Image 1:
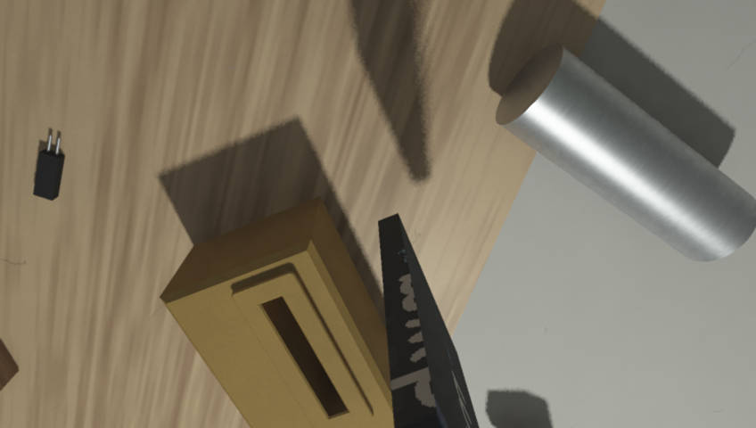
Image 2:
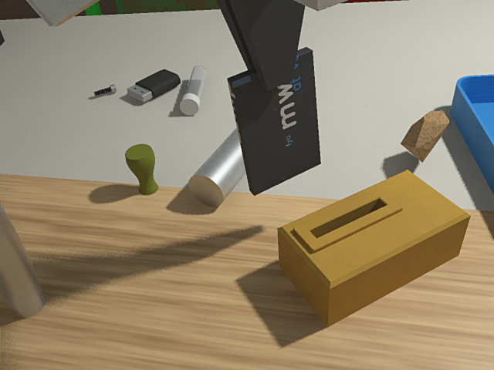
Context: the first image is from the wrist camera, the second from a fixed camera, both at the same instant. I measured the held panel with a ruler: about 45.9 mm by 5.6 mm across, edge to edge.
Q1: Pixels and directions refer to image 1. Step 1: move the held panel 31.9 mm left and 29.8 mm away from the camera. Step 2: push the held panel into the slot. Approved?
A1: Not yet. Swing the held panel's back end 4 degrees away from the camera, pivoting on its leading end. Then make that move, and slide it straight in.
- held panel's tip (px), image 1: (419, 289)
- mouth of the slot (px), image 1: (306, 361)
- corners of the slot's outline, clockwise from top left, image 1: (260, 304), (281, 297), (348, 411), (328, 418)
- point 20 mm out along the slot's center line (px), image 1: (298, 411)
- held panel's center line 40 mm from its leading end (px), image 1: (440, 386)
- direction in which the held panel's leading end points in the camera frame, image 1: [-0.04, -0.33, 0.94]
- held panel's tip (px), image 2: (285, 177)
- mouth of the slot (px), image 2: (348, 216)
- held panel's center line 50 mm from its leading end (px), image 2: (276, 104)
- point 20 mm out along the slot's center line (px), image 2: (351, 189)
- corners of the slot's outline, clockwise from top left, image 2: (309, 230), (378, 197), (386, 204), (316, 237)
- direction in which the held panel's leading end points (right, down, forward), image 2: [0.15, 0.75, 0.64]
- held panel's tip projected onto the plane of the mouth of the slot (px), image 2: (286, 185)
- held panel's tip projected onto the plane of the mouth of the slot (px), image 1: (417, 277)
